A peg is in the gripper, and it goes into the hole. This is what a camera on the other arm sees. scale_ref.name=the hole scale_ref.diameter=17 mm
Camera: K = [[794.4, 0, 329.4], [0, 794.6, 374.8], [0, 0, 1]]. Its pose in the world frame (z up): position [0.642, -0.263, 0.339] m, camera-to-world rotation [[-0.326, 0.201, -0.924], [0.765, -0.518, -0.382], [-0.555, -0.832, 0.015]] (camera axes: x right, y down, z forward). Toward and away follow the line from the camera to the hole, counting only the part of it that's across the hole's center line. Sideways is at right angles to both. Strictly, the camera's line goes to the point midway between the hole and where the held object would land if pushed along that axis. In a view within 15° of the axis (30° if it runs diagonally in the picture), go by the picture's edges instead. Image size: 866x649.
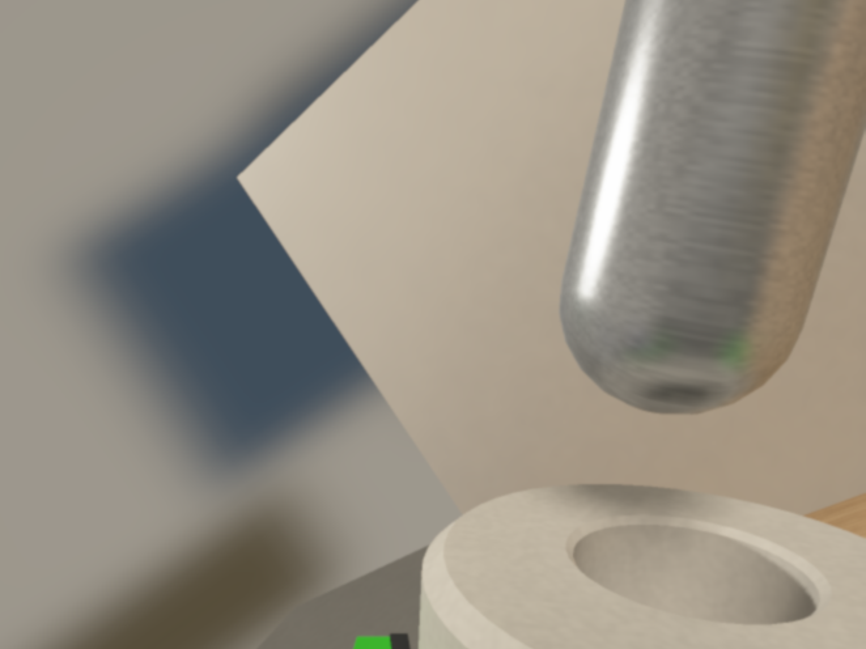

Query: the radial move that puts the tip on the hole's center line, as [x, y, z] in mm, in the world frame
[0.7, 3.2, -2.4]
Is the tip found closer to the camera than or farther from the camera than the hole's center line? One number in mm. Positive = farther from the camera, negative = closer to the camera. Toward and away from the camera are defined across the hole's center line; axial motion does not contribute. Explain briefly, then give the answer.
Tip at [648, 406], hole at [690, 561]
Gap along the axis ≈ 11.5 mm
Pushed straight in, it lands at [633, 549]
Its miss has a component of 1.6 px farther from the camera
Scale that way ≈ 5.17 px/mm
Offset = 1.6 / 5.17 = 0.3 mm
Answer: +0.3
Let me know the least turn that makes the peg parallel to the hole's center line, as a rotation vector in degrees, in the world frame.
[8, 0, 0]
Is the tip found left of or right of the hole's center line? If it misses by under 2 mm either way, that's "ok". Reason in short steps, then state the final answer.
Tip at [648, 406], hole at [690, 561]
Gap along the axis ≈ 11.5 mm
Pushed straight in, it lands at [633, 549]
Its miss has a component of 58.6 px left
Scale that way ≈ 14.29 px/mm
Offset = 58.6 / 14.29 = 4.1 mm
Answer: Left
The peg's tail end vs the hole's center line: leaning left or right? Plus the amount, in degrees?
8° right
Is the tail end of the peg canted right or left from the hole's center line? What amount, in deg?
8° right
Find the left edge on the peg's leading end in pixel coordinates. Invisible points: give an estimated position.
[625, 401]
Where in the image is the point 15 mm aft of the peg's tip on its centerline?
[702, 203]
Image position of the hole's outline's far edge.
[691, 522]
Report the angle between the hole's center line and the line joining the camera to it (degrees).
67
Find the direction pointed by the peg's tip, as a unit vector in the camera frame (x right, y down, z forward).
[-0.15, 0.95, 0.26]
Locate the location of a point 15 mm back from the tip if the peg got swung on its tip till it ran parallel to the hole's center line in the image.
[669, 201]
